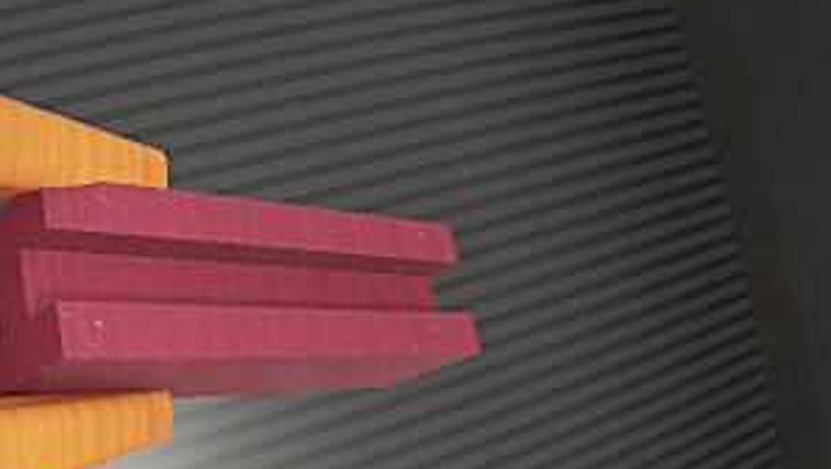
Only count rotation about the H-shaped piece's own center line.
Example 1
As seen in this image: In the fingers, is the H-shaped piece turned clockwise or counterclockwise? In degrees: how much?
18 deg counterclockwise
